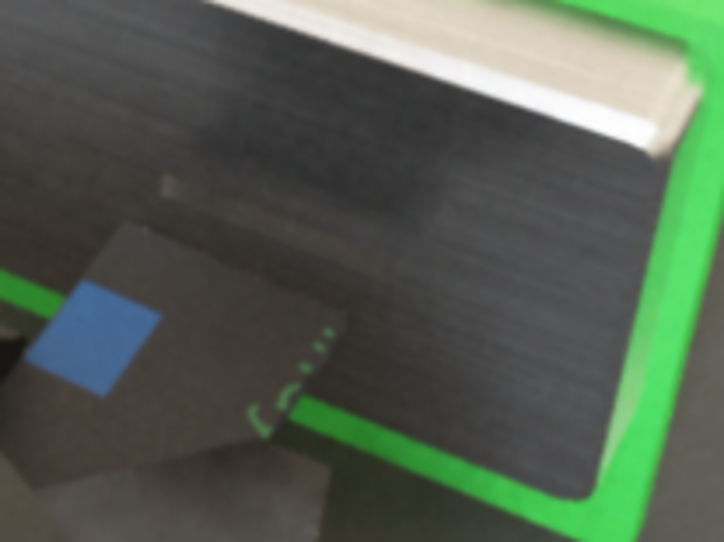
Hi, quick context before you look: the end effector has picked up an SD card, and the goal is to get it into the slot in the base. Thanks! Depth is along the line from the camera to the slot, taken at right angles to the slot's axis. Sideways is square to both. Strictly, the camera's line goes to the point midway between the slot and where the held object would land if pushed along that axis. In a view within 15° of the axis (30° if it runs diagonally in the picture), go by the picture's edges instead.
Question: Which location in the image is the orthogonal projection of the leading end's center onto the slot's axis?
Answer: (242, 272)
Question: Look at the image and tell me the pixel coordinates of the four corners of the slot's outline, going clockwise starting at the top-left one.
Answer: (163, 172), (395, 260), (392, 283), (162, 195)
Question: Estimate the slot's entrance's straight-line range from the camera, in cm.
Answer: 21.9 cm
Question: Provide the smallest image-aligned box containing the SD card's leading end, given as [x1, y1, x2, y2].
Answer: [125, 218, 347, 327]
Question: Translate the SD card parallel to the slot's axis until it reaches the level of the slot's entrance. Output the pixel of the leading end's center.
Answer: (266, 226)
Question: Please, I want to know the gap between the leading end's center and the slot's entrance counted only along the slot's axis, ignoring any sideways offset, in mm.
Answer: 7.4
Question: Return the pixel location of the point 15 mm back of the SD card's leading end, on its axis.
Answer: (157, 381)
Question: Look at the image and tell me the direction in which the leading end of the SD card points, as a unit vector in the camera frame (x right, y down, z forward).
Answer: [0.55, -0.61, 0.57]
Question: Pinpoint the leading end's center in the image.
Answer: (233, 271)
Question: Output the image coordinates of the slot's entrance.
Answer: (275, 226)
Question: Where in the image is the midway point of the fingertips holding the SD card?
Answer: (135, 409)
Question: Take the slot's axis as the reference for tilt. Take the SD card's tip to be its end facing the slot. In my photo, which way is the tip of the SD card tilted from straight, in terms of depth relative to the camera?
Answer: Toward the camera
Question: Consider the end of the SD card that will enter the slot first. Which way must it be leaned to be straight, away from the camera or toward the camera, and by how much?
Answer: Away from the camera, 7°
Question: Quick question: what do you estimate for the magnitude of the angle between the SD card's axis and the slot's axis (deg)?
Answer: 7
